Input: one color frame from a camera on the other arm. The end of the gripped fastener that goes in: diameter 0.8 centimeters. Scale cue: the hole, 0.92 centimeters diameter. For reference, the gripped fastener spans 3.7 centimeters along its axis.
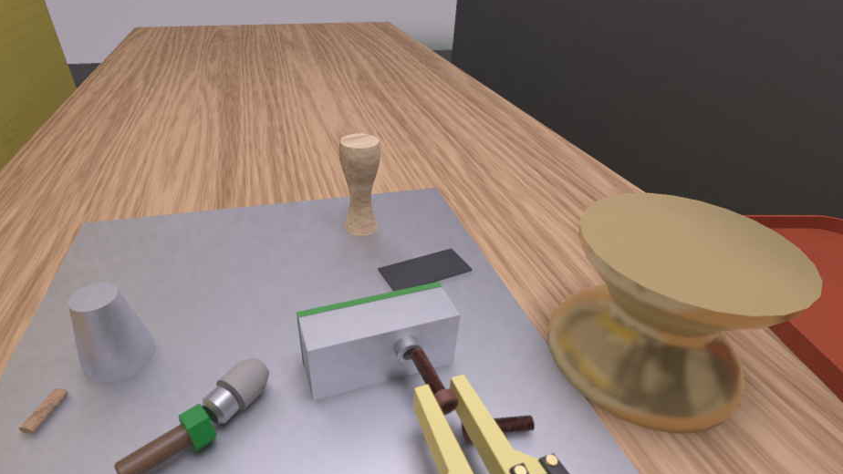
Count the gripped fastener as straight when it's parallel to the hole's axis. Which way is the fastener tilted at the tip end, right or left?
Left
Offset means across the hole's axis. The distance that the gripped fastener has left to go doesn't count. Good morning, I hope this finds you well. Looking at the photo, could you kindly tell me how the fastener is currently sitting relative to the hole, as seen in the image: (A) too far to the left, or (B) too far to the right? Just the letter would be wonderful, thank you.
B
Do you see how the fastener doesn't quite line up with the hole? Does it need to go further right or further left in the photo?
It needs to go further left.
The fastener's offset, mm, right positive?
3.2 mm
